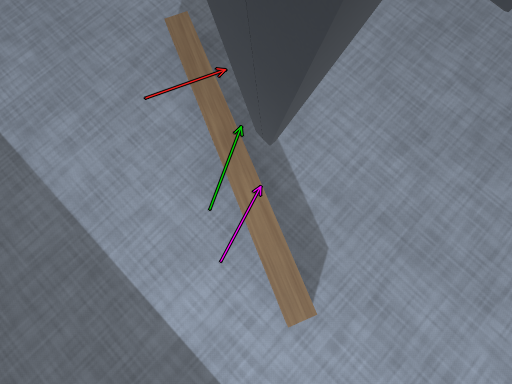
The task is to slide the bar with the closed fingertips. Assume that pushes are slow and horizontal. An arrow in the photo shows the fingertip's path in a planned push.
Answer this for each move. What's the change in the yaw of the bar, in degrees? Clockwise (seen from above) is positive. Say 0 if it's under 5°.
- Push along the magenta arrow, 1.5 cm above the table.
-11
